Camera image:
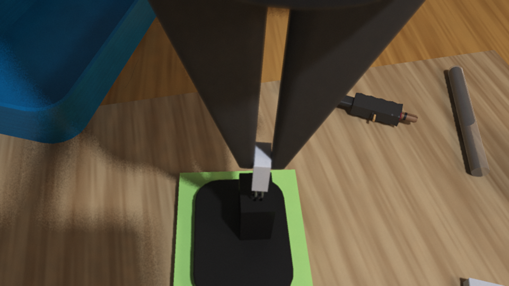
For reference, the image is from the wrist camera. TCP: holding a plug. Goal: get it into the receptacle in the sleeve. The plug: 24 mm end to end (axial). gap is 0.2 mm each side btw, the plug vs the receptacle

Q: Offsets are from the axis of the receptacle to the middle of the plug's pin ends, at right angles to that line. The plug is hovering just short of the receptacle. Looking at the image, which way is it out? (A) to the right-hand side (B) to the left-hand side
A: A
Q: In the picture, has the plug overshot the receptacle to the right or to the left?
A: It has overshot to the right.
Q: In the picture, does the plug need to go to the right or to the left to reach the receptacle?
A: It needs to go to the left.
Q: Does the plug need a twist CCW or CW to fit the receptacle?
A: It needs a 7° twist CCW.
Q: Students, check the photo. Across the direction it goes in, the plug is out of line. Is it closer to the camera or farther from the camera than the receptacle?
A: Closer
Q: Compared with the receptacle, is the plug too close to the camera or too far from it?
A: Too close
